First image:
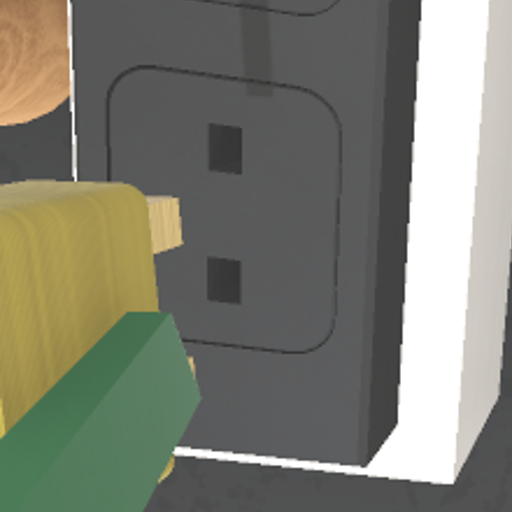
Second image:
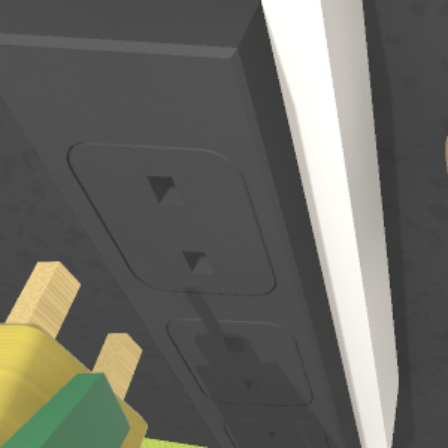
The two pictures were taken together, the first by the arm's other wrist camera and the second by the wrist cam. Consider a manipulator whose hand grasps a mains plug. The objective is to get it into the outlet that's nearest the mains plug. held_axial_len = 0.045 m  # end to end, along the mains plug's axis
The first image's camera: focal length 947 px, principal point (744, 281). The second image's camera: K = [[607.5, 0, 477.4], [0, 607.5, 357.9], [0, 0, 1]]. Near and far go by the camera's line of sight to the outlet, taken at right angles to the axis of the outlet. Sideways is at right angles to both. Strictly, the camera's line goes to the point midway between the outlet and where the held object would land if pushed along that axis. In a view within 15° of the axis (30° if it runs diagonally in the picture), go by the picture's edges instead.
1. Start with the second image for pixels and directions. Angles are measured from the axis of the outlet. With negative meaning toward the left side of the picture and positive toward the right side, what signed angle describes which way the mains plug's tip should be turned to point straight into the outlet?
+2°
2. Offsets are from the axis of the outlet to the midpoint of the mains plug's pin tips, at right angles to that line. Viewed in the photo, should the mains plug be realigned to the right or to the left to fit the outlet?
Right
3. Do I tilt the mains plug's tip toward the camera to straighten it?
No.
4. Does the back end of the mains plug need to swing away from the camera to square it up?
No
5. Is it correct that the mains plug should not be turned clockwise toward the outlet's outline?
No
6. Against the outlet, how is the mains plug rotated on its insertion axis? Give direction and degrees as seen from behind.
Anticlockwise 6°
